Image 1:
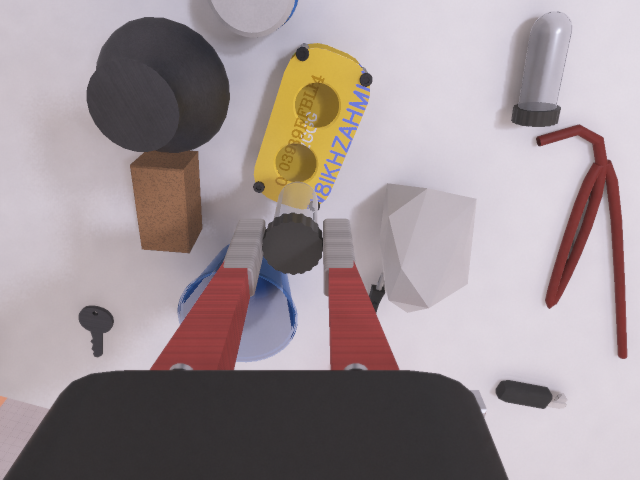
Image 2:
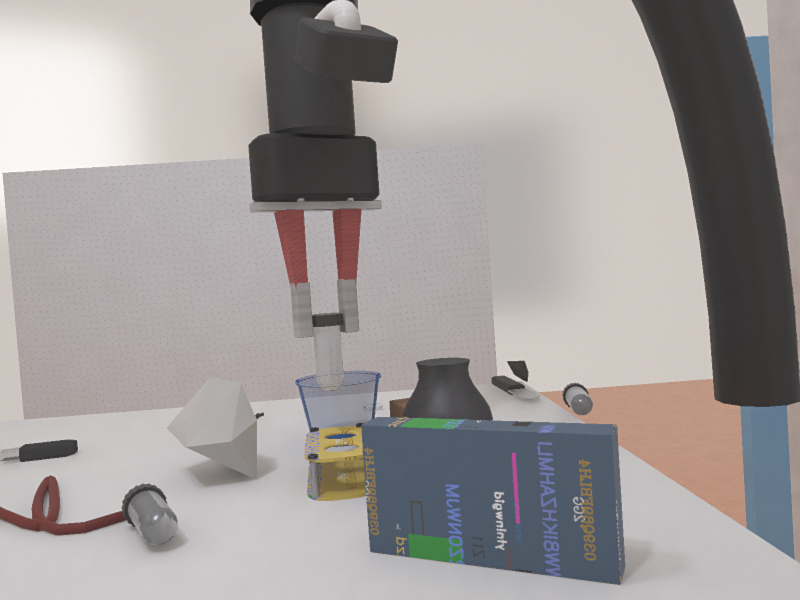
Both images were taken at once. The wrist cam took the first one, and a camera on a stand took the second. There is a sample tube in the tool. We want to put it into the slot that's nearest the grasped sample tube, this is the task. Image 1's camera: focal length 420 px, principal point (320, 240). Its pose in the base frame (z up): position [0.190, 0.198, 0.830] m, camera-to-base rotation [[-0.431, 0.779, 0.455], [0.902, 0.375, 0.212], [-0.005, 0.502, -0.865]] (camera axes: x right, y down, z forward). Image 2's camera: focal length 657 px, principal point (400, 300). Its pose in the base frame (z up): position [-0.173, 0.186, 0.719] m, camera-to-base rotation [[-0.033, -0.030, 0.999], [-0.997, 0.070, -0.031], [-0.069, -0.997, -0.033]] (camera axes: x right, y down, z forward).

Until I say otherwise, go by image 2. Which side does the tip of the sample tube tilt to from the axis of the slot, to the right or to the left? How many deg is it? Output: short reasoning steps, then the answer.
Tip at (331, 390)
50 mm back along its center line: (325, 316)
If it were straight, that would be at (325, 316)
The difference has a component of 0.1 px to the right
At about 1.5 px/mm, that's 0.1 / 1.5 = 0.1 mm
Its rear end leans asin(0.1 / 50) = 0° that way
Answer: 0°
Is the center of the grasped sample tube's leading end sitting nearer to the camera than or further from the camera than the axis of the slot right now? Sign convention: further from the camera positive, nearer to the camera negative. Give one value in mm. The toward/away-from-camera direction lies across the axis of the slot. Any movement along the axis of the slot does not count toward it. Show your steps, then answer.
Image 2: tip at (331, 390), slot at (340, 434)
Image 1: tip at (298, 193), slot at (295, 164)
Let g be the gap along the axis, d the offset away from image 2's camera, and s the offset to the right in image 2
s ≈ -4.1 mm
In image 2 it looks 29.5 mm out along the axis: 0.97 g + 0.23 d = 29.5
In image 1 it looks 13.4 mm out along the axis: 0.35 g + 0.92 d - 0.18 s = 13.4
Solving: g = 29.8 mm, d = 2.4 mm
Answer: 2.4
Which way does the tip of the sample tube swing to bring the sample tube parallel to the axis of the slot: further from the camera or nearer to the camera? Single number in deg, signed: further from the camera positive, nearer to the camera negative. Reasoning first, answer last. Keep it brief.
If it were straight, the sample tube would be seen about 81° from end-on
It's seen about 80° from end-on
Its rear end leans 81 - 80 = 1° nearer to the camera, so its tip points further from the camera
Answer: -1
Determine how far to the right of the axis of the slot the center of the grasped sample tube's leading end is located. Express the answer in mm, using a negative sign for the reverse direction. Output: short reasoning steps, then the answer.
Tip at (331, 390), slot at (340, 434)
Gap along the axis ≈ 29.7 mm
Pushed straight in, it lands at (334, 434)
Its miss has a component of 6.2 px to the left
Scale that way ≈ 1.5 px/mm
Offset = 6.2 / 1.5 = 4.1 mm
Answer: -4.1
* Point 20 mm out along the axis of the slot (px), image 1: (293, 178)
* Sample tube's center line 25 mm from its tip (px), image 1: (296, 217)
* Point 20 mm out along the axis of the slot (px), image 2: (338, 405)
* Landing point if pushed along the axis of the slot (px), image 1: (301, 171)
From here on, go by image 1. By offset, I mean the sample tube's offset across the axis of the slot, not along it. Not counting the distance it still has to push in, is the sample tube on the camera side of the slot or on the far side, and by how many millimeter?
On the far side, 3.4 mm.
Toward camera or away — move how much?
3.4 mm toward the camera.
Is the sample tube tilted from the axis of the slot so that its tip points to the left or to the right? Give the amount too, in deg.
0°
